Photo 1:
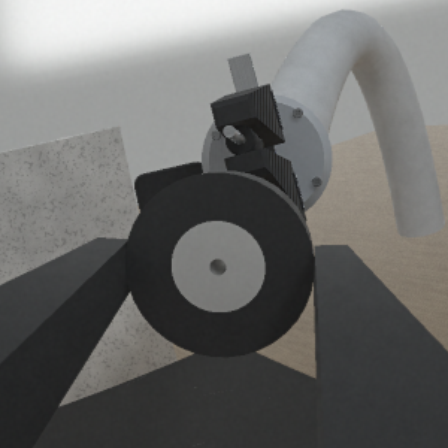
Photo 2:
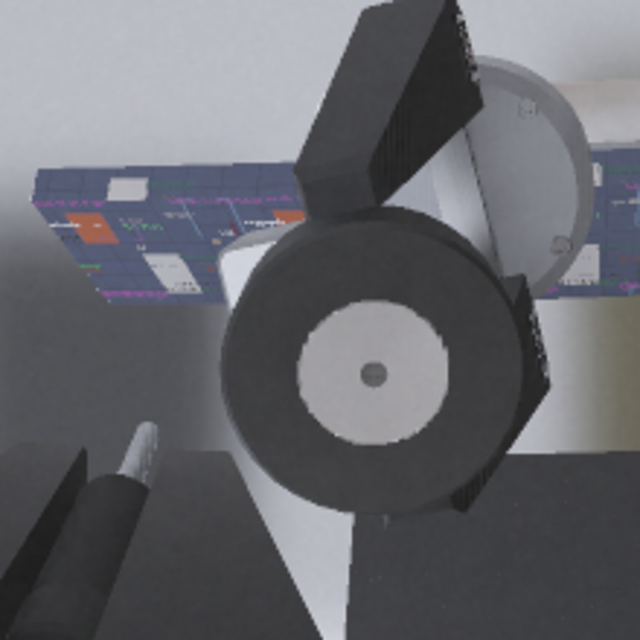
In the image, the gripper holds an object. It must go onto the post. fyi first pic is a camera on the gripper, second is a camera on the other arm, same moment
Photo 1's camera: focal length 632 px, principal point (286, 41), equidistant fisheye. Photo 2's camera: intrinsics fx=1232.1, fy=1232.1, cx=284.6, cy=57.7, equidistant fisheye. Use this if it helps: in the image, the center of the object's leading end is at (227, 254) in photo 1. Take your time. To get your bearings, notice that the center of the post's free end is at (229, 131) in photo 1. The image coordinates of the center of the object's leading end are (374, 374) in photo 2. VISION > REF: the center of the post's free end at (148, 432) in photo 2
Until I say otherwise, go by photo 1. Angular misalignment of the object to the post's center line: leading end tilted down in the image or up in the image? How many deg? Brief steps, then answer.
Leading end at (227, 254)
10 mm back along its center line: (222, 261)
If it were straight, that would be at (222, 259)
The difference has a component of 2.2 px down in the image
At about 4.41 px/mm, that's 2.2 / 4.41 = 0.5 mm
Its rear end leans asin(0.5 / 10) = 3° that way, so its leading end points up in the image
So: up, 3 deg

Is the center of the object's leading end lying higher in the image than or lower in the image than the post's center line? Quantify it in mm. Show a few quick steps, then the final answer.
Leading end at (227, 254), post at (229, 131)
Gap along the axis ≈ 3.7 mm
Pushed straight on, it lands at (229, 253)
Its miss has a component of 122.1 px down in the image
Scale that way ≈ 4.07 px/mm
Offset = 122.1 / 4.07 = 30.0 mm
So: lower, 30.0 mm
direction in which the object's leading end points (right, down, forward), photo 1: [0.03, 0.18, 0.98]
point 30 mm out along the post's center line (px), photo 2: (171, 373)
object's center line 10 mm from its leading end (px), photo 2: (373, 355)
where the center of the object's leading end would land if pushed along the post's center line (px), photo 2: (375, 381)
